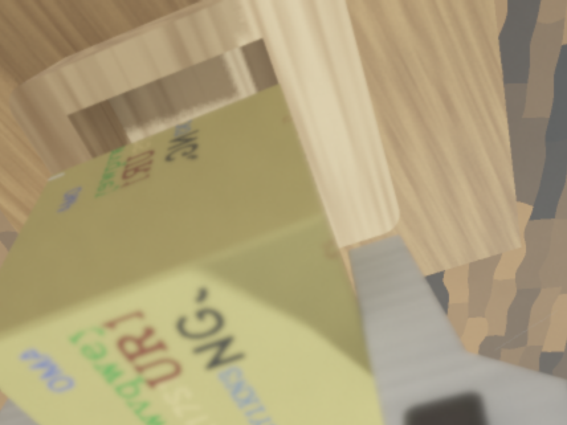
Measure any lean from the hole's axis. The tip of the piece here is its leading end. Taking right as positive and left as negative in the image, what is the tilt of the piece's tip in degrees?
-6°

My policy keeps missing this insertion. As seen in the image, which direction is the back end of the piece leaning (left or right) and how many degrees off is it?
Right, 6 degrees

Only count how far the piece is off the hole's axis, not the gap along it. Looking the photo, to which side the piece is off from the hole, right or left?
Right

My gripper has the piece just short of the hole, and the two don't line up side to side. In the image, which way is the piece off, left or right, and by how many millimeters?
Right, 4.1 mm

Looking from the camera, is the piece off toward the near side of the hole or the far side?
Far side

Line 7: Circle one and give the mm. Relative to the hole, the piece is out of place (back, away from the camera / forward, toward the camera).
Back, away from the camera, 1.3 mm

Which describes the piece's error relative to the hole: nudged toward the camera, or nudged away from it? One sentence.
It's nudged away from the camera.
